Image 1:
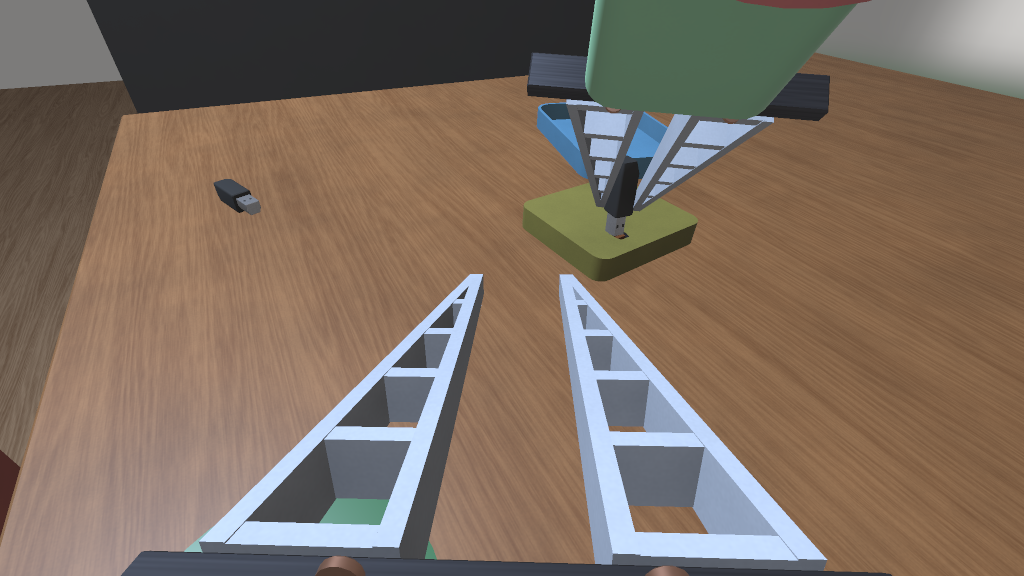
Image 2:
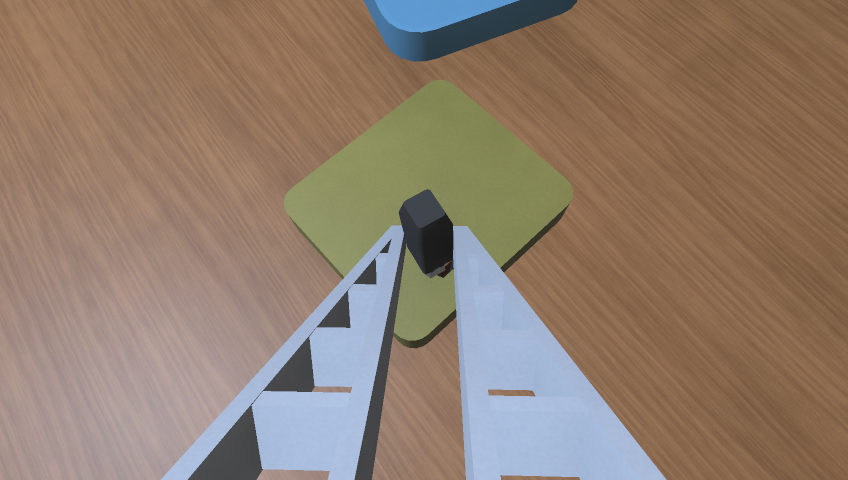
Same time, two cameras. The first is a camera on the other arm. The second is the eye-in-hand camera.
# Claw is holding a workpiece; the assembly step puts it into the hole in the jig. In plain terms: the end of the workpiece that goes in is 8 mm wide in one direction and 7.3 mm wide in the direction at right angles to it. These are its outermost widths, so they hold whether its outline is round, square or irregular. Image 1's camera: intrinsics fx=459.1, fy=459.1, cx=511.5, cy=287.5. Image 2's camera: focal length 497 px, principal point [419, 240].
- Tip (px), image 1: [615, 232]
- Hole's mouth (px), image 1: [620, 234]
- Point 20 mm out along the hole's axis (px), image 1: [627, 201]
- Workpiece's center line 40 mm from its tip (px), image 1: [625, 160]
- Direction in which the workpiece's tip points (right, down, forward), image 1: [0.00, 0.82, 0.58]
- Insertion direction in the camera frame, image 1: [-0.04, 0.79, 0.62]
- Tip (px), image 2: [432, 265]
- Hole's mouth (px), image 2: [441, 264]
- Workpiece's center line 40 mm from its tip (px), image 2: [424, 209]
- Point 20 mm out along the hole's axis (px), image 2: [442, 242]
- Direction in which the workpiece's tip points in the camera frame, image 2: [0.08, 0.41, 0.91]
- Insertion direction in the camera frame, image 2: [0.03, 0.37, 0.93]
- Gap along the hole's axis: 1.8 mm
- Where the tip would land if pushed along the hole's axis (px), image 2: [432, 267]
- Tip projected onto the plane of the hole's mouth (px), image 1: [614, 235]
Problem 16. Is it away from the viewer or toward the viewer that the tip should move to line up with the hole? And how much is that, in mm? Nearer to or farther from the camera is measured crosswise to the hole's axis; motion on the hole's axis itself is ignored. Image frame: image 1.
Away, 1.6 mm
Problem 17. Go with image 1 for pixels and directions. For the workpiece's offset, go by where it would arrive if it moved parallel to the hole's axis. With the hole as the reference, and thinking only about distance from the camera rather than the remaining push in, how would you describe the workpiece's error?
Closer to the camera than the target
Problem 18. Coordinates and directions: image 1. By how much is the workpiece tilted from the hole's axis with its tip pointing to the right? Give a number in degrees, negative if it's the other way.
2.9
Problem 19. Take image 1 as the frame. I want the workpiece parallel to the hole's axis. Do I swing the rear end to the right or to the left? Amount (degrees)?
Right, 2.9 degrees
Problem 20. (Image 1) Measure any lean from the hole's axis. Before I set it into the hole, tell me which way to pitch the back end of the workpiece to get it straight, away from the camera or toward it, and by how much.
Toward the camera by 2.0°
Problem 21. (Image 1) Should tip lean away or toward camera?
away
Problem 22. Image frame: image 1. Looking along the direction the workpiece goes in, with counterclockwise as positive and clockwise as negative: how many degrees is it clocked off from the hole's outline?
-12.7°
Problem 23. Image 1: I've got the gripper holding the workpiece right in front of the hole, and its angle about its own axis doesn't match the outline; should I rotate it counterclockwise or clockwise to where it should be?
Rotate it 12.7° counterclockwise.
